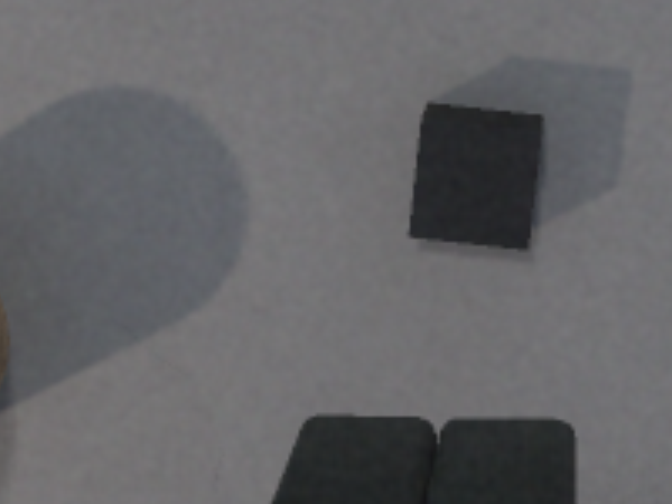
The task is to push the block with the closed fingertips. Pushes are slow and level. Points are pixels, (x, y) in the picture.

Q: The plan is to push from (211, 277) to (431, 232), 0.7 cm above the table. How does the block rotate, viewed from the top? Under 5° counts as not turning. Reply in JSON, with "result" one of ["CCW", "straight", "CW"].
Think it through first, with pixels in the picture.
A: In the picture, it goes mostly right.
The center of mass is at (477, 175).
The push's line passes below the center of mass.
Pushing right, below the center of mass, turns it counterclockwise.
Answer: {"result": "CCW"}
